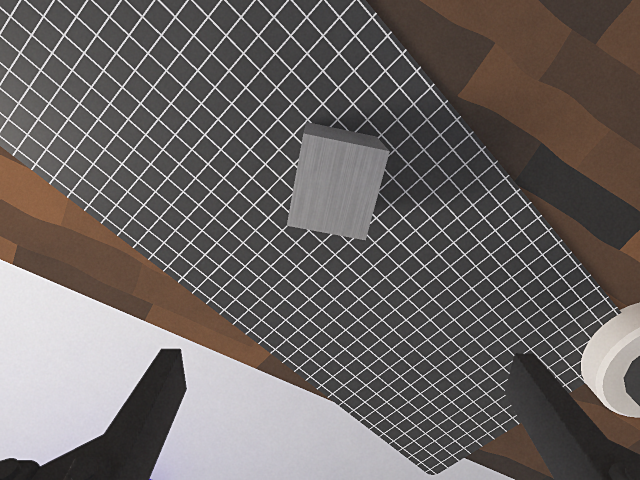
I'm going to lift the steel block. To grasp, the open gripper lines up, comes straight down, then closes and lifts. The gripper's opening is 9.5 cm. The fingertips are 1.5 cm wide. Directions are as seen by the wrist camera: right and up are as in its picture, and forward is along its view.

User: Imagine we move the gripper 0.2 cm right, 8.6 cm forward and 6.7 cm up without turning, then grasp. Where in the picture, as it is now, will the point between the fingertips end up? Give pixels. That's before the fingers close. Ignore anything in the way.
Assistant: (340, 184)

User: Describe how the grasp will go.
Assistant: It's held firmly, and lifts cleanly.

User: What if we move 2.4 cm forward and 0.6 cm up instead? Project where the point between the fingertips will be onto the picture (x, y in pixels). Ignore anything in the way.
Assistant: (342, 333)

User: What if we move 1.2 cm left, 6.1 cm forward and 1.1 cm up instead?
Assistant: (310, 301)

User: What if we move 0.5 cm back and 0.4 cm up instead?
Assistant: (349, 364)

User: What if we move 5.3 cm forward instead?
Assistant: (338, 330)

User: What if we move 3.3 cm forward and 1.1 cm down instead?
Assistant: (341, 371)

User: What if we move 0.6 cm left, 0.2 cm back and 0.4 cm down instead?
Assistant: (327, 387)

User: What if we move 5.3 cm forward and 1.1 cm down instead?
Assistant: (338, 356)

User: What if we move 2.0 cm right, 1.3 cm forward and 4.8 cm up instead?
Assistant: (407, 211)
